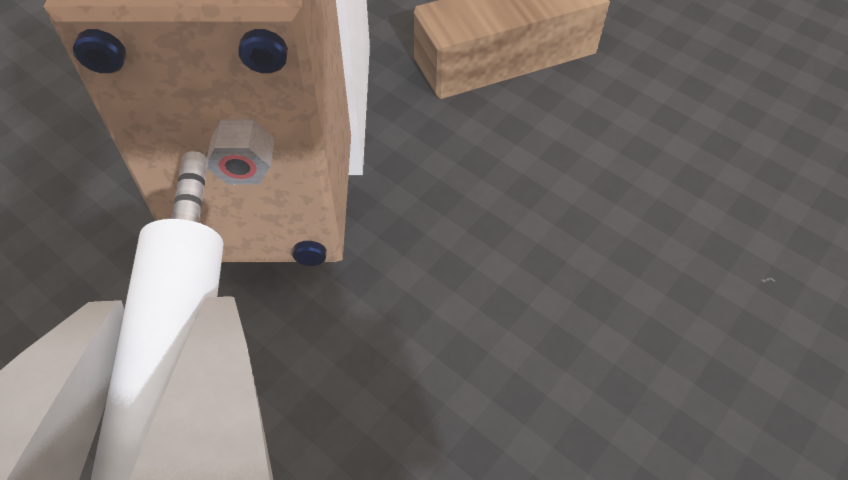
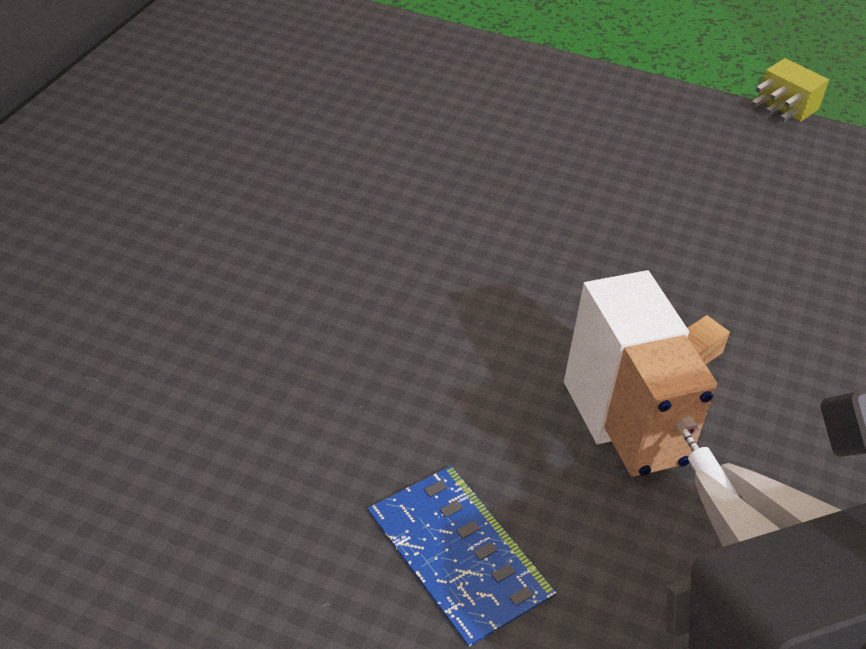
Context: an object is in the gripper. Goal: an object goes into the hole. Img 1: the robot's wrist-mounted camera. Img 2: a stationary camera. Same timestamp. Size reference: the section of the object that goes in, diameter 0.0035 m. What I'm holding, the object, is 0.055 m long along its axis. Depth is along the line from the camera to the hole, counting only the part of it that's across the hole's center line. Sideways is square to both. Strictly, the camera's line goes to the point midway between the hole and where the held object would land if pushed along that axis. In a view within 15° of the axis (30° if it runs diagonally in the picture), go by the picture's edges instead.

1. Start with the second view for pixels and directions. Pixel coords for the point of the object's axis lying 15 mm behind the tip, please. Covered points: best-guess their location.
(699, 456)
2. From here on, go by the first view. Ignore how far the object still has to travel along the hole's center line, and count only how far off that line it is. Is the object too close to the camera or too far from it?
Too close
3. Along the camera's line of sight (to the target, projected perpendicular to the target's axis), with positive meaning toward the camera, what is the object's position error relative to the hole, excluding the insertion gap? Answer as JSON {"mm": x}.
{"mm": 2}
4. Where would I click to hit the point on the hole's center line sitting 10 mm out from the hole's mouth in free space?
(227, 222)
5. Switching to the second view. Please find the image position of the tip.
(683, 430)
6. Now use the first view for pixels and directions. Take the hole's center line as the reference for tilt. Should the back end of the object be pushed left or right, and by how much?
Left, 3°
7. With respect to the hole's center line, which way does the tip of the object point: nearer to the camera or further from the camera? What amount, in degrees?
1° nearer
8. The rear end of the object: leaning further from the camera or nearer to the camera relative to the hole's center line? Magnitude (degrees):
1° further
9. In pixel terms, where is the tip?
(195, 156)
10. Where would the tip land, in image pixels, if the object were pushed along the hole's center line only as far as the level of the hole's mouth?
(197, 149)
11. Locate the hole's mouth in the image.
(237, 166)
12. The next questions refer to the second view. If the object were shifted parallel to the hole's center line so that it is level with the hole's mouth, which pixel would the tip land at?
(682, 428)
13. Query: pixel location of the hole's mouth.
(690, 431)
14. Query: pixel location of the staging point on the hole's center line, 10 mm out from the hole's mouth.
(700, 448)
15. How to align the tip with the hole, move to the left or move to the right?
Right
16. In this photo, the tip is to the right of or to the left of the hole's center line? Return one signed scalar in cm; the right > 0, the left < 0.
-0.2
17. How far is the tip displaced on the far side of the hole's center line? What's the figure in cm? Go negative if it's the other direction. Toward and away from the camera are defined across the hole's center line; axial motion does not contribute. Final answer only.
-0.6
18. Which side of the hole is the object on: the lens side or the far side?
the lens side
